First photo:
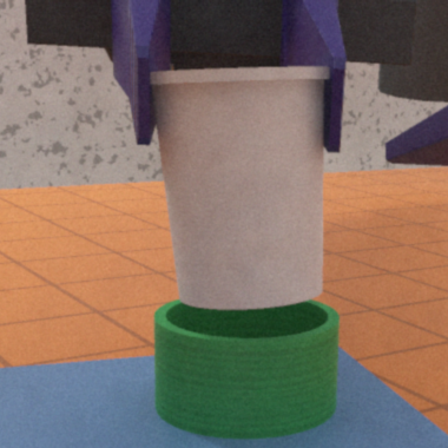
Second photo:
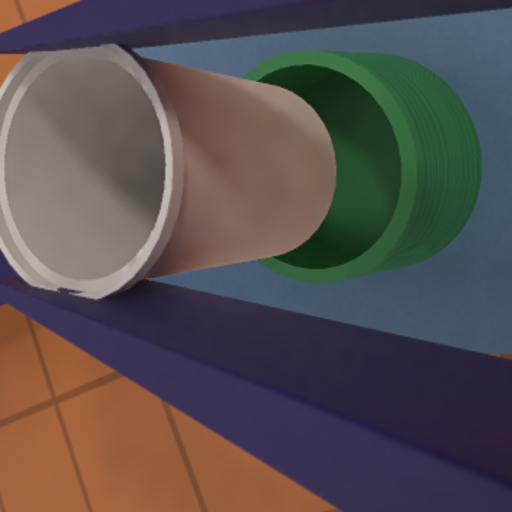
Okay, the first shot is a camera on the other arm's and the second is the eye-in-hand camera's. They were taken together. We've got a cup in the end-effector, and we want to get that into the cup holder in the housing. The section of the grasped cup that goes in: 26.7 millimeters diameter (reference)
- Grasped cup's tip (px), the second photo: x=254, y=170
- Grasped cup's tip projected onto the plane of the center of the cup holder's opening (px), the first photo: x=251, y=321
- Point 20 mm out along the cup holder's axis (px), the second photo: x=216, y=174
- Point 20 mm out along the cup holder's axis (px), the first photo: x=248, y=212
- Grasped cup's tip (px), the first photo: x=251, y=293
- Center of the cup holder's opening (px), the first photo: x=247, y=314
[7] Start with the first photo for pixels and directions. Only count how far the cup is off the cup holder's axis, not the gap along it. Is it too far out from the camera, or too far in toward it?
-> Too far in toward the camera, 4.6 mm.
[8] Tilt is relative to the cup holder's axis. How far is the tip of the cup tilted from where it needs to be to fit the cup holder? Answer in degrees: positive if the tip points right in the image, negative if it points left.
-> +4°
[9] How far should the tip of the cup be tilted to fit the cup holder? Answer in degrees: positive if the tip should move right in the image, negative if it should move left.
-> -4°
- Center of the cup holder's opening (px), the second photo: x=302, y=166
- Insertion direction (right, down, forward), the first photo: [-0.04, 0.96, 0.27]
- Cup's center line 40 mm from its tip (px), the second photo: x=69, y=166
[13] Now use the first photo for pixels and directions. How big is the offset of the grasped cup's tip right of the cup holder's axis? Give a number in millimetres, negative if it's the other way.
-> 0.7
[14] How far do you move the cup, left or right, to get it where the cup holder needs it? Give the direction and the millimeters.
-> 0.7 mm left
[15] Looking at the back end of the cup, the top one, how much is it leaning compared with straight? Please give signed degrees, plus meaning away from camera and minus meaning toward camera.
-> +3°
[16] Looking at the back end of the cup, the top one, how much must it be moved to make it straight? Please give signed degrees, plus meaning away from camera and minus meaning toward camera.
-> -3°
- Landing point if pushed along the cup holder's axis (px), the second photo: x=276, y=168
